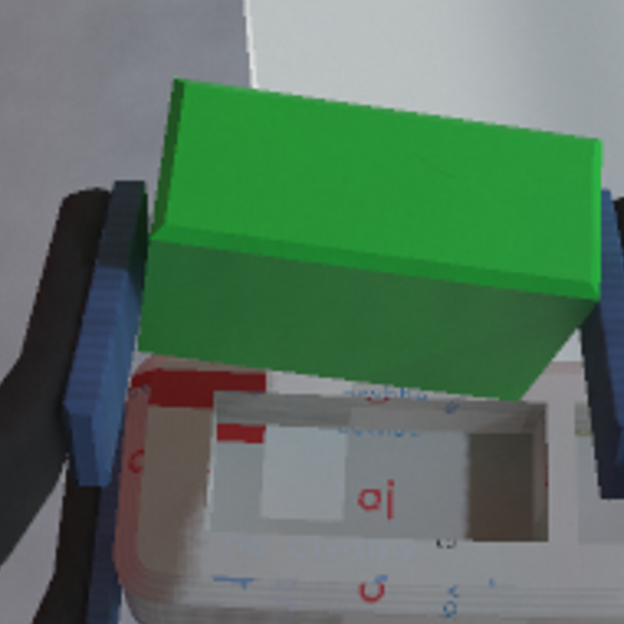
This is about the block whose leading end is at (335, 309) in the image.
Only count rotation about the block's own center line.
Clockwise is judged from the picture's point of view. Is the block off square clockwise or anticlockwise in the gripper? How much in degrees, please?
Clockwise, 3°
